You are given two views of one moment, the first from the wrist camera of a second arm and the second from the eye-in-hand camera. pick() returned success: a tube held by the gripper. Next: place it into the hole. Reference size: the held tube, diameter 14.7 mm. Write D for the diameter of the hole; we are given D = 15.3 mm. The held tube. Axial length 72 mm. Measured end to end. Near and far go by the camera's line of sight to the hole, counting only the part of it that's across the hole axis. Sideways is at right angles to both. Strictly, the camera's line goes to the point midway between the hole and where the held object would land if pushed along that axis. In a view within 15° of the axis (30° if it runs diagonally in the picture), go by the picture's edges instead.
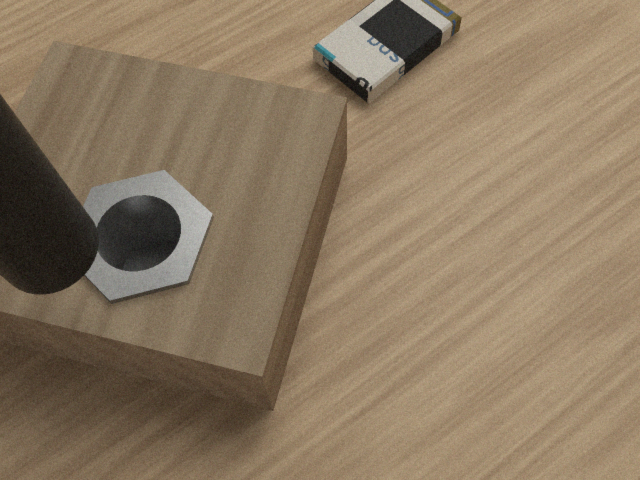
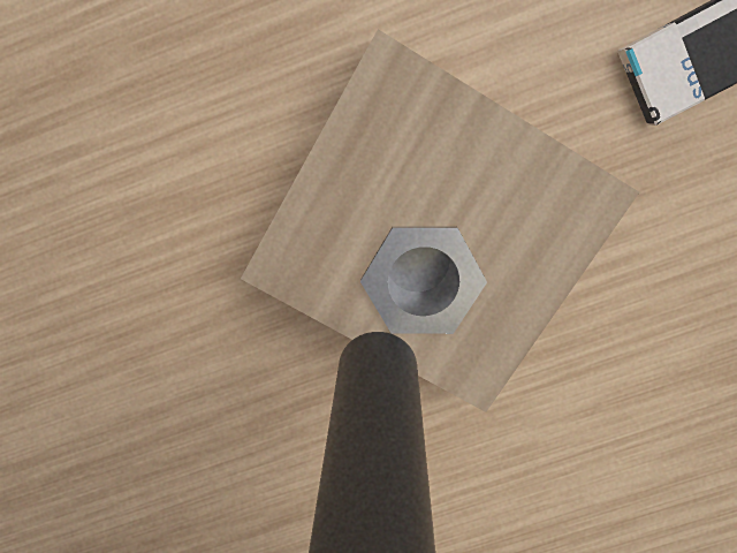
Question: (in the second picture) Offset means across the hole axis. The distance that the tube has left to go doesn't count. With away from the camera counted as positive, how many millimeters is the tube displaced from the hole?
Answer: 9.1 mm
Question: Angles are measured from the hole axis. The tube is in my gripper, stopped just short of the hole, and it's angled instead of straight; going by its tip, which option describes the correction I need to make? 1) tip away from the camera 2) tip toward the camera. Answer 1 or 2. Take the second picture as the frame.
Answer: 1
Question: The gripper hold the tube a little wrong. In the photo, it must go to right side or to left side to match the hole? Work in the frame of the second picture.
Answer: Right side
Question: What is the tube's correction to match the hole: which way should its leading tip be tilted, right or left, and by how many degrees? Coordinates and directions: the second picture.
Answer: Left, 2 degrees
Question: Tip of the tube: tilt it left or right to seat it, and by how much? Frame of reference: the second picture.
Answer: Left by 2°
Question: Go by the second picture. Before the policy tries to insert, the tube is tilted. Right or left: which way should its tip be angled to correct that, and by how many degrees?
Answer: Left, 2 degrees
